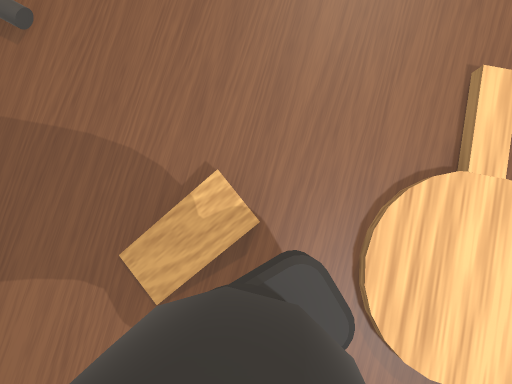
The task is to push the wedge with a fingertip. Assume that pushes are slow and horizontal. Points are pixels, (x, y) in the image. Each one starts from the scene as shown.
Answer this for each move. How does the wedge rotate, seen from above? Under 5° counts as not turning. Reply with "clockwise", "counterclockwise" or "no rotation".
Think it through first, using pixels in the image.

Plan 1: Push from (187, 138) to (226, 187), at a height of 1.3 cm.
Center of mass: (201, 227)
Looking along the push, its line passes 3.2 cm left of the center of mass.
Pushing on the left turns it clockwise.
Answer: clockwise

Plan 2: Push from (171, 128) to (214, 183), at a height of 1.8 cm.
Center of mass: (201, 227)
Looking along the push, its line passes 2.7 cm left of the center of mass.
Pushing on the left turns it clockwise.
Answer: clockwise
